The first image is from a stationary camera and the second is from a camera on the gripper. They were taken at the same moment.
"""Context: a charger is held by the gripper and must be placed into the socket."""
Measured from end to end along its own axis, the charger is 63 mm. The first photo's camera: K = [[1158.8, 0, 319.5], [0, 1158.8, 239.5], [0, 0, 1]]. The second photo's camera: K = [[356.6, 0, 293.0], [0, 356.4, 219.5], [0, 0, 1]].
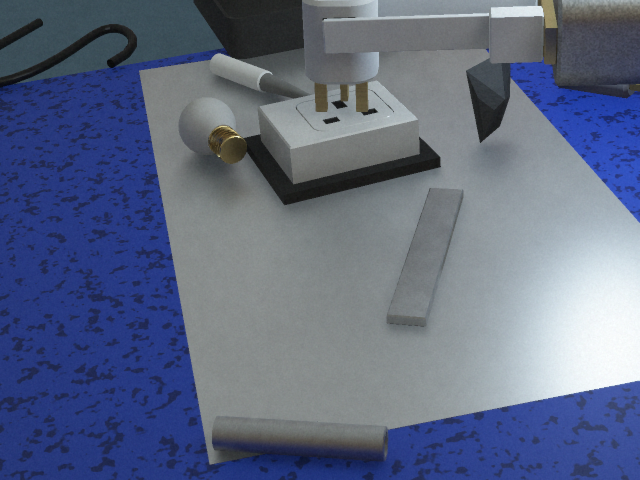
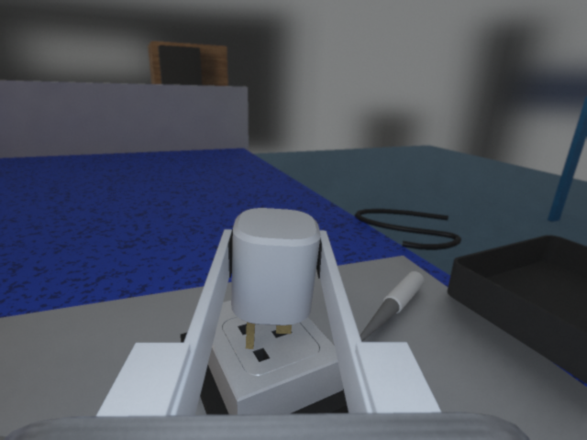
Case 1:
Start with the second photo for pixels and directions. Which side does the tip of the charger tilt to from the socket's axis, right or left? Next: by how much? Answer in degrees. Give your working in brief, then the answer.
Tip at [269, 331]
50 mm back along its center line: [275, 248]
If it were straight, that would be at [270, 246]
The difference has a component of 5.4 px right
At about 2.08 px/mm, that's 5.4 / 2.08 = 2.6 mm
Its back end leans asin(2.6 / 50) = 3° that way, so its tip points left
=> left, 3 deg

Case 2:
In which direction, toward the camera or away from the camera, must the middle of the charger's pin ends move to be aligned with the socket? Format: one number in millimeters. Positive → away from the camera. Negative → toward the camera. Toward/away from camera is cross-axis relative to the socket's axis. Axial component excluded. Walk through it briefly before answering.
The second photo: tip at [269, 331], socket at [269, 336]
The first photo: tip at [343, 104], socket at [344, 109]
Let g be the gap along the axis, d the offset away from the second photo's camera, and s the offset to the right in the second photo
s ≈ 0.0 mm
In the second photo it looks 2.4 mm out along the axis: 0.77 g + 0.63 d = 2.4
In the first photo it looks 0.0 mm across the axis (right is positive): -0.99 d + 0.11 s = 0.0
Solving: g = 3.1 mm, d = 0.0 mm
=> 0.0

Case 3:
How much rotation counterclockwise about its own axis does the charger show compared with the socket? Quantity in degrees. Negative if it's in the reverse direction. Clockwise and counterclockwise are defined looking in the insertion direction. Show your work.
Across its tip, its midline runs from [247, 330] to [290, 332]
Matched to the socket, that would run from [249, 337] to [288, 325]
So it's rolled about 26° clockwise
=> -26

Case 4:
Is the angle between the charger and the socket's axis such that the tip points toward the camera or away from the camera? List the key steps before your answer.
Tip at [269, 331]
50 mm back along its center line: [275, 248]
If it were straight, that would be at [270, 246]
The difference has a component of 1.3 px toward the camera
At about 0.9 px/mm, that's 1.3 / 0.9 = 1.4 mm
Its back end leans asin(1.4 / 50) = 2° that way, so its tip points away from the camera
=> away
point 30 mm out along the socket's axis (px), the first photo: [340, 58]
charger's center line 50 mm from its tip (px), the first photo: [340, 15]
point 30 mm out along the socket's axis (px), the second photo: [269, 287]
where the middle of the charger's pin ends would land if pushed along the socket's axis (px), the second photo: [269, 336]
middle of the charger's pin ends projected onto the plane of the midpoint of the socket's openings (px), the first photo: [344, 109]

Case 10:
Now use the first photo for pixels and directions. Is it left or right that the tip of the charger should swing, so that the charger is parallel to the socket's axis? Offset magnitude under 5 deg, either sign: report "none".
none

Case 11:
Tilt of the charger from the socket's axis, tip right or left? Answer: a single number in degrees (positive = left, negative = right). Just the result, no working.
2
